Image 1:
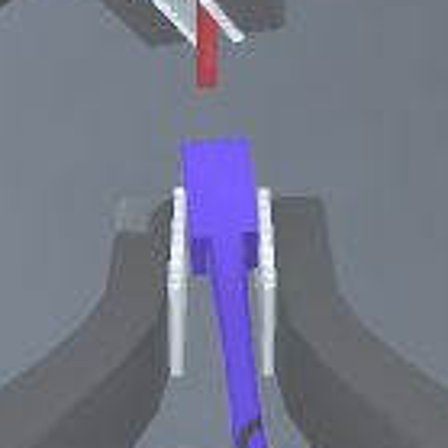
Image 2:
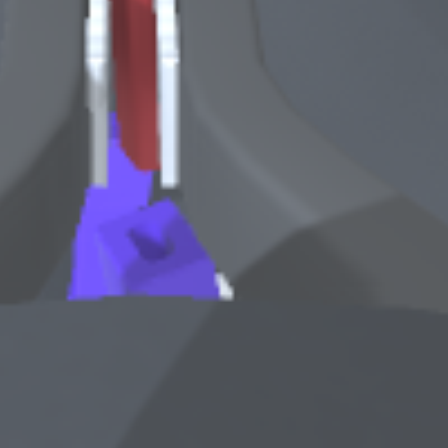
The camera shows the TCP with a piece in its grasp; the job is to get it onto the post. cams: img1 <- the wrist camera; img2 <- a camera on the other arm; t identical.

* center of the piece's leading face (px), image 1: (214, 160)
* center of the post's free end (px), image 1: (206, 78)
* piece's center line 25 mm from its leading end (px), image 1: (241, 382)
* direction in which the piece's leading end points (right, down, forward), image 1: [-0.13, -0.83, 0.54]
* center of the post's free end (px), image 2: (141, 153)
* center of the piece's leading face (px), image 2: (151, 240)
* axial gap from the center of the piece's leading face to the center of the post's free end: 10 mm
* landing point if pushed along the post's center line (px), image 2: (144, 139)
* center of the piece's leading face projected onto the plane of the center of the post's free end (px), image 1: (214, 86)
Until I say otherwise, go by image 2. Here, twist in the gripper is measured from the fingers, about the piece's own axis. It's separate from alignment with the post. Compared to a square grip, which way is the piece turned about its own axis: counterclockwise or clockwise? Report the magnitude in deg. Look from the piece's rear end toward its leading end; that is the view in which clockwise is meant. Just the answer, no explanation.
0°
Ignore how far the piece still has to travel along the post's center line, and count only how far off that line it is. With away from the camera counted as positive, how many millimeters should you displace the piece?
-2 mm
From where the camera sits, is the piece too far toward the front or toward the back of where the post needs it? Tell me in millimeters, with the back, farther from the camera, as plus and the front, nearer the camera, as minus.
+2 mm
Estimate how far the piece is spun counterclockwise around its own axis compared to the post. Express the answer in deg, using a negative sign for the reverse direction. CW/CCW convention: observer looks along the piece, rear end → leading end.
2
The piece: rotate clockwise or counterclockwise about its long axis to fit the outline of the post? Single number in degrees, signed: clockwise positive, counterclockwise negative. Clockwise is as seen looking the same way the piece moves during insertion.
2
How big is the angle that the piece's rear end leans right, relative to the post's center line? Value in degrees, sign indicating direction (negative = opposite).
7
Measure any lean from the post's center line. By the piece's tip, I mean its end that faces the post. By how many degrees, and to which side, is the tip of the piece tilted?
7° to the left
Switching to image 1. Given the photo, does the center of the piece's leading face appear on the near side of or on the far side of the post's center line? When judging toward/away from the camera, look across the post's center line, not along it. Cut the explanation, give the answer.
far side
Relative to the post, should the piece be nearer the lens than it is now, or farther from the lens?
Nearer
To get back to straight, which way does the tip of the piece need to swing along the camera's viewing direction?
Toward the camera
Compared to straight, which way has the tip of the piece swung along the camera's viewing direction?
Away from the camera
